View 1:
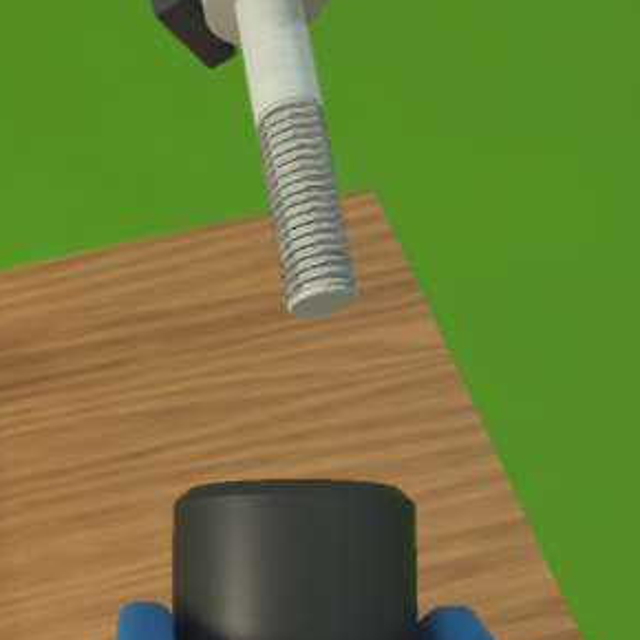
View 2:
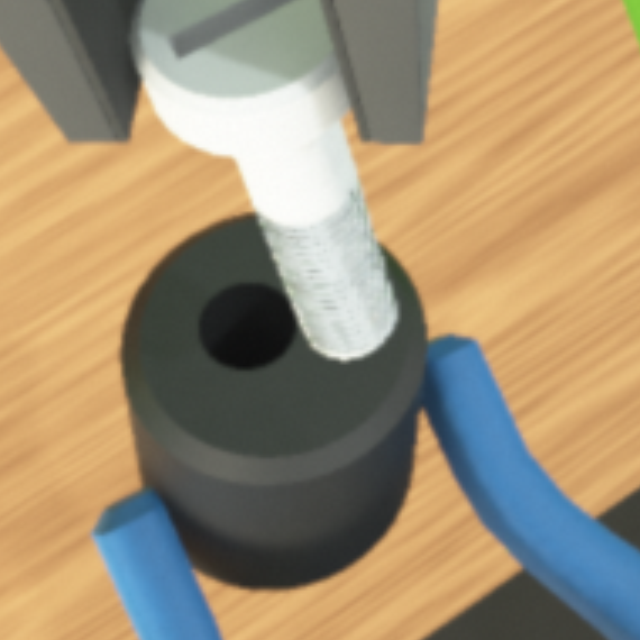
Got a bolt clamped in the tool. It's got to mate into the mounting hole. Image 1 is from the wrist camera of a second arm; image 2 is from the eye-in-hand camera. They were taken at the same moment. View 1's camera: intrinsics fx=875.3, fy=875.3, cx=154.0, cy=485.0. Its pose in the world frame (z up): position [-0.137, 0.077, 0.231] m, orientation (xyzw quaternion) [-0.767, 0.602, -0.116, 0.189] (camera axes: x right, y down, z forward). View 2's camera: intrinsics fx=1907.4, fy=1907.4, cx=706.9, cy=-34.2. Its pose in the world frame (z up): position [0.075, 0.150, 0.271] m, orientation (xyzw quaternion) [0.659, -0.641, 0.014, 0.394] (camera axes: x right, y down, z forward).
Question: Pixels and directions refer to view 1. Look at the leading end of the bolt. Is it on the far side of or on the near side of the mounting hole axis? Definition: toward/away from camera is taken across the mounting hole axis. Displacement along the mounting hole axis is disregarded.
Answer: Near side
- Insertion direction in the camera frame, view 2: [-0.16, 0.60, 0.78]
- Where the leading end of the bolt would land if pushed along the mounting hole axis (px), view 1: [324, 481]
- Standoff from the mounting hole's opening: 25 mm
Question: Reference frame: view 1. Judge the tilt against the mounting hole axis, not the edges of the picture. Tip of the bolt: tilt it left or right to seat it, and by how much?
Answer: Left by 9°
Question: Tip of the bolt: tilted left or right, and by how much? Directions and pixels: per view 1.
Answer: Right by 9°
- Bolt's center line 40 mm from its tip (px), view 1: [276, 50]
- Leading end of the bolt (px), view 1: [323, 304]
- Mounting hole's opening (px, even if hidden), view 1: [273, 492]
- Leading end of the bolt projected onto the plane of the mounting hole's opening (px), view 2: [346, 413]
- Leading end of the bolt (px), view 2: [350, 316]
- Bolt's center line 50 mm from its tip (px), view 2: [257, 48]
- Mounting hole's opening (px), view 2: [248, 325]
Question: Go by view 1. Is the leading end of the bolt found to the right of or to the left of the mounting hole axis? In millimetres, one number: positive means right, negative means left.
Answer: +7
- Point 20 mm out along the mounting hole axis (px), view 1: [272, 363]
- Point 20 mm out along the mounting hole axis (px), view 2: [243, 243]
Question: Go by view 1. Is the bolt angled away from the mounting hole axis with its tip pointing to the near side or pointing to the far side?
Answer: Near side
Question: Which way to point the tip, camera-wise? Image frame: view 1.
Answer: Away from the camera.
